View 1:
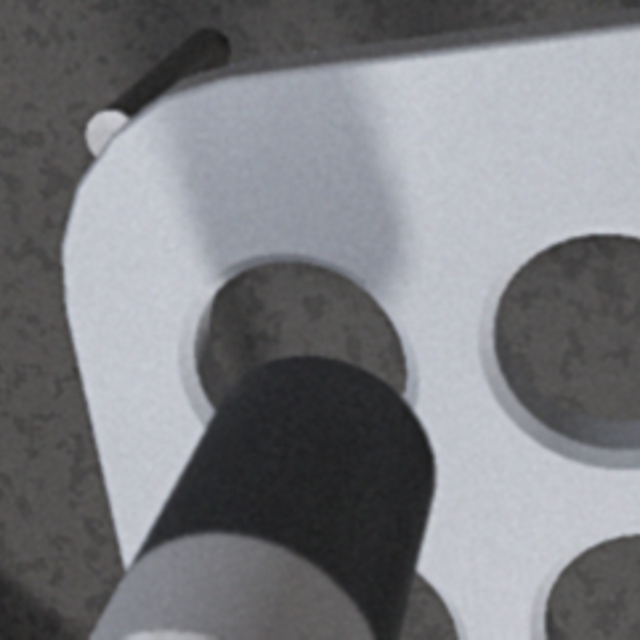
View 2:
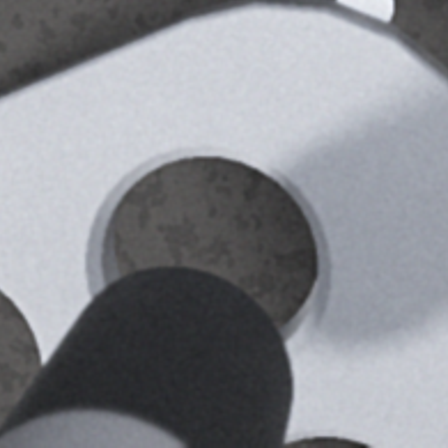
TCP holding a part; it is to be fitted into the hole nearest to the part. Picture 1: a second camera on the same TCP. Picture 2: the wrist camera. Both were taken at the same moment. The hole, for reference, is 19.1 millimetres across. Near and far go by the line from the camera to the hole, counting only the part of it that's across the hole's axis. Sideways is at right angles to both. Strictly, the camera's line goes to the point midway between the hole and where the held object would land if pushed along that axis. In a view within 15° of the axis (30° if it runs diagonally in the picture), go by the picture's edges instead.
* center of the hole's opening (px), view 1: [295, 369]
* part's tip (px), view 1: [321, 459]
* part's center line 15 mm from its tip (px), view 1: [278, 570]
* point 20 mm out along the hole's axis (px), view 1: [238, 487]
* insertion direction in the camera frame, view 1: [0.29, -0.21, 0.93]
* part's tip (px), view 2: [177, 379]
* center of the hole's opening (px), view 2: [207, 268]
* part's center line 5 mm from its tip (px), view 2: [164, 408]
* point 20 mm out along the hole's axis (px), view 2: [167, 366]
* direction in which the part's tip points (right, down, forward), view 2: [0.14, -0.06, 0.99]
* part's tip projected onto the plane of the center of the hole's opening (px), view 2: [198, 323]
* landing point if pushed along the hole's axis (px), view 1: [347, 394]

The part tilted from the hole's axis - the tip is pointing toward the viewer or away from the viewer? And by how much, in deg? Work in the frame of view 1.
2 deg toward

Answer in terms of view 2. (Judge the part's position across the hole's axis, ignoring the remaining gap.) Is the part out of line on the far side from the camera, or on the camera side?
On the far side from the camera, 5 mm.

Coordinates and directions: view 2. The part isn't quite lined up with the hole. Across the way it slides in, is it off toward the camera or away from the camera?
away
